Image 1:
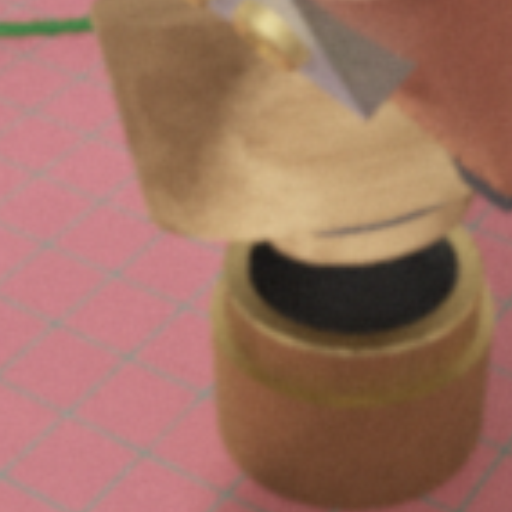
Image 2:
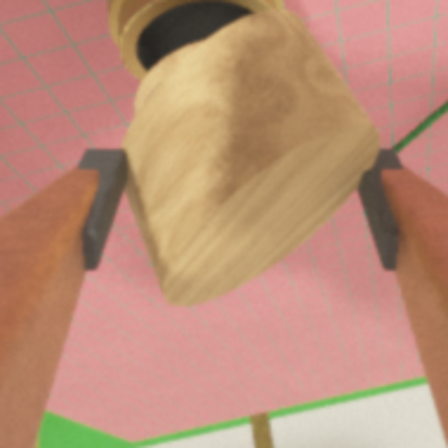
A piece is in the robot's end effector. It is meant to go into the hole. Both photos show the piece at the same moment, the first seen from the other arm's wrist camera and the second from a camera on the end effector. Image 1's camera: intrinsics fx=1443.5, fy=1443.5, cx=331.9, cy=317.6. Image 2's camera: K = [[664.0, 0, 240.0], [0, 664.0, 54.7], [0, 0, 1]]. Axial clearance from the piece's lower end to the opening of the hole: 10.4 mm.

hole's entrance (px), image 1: x=353, y=263
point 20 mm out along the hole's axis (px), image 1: x=356, y=143
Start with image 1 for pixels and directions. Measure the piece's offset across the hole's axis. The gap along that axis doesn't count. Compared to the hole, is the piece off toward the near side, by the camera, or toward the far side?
Toward the near side, 1.3 mm.
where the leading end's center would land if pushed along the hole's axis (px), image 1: x=367, y=269
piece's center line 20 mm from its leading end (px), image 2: x=235, y=160
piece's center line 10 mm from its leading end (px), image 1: x=356, y=141
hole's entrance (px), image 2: x=202, y=45
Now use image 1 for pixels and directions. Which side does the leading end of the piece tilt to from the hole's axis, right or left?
right
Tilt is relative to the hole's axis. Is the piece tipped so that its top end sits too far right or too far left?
left
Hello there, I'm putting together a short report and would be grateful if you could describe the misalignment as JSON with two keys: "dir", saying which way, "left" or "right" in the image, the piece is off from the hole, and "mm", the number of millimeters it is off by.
{"dir": "right", "mm": 2.0}
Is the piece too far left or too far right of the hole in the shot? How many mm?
Right, 2.0 mm
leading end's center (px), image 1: x=369, y=209
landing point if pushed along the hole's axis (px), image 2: x=191, y=48
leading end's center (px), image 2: x=197, y=85
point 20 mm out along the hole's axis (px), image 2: x=214, y=120
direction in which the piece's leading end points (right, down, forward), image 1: [0.18, 0.83, 0.52]
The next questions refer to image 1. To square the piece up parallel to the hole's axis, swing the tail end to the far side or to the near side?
near side
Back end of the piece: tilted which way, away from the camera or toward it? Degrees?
Away from the camera, 9°
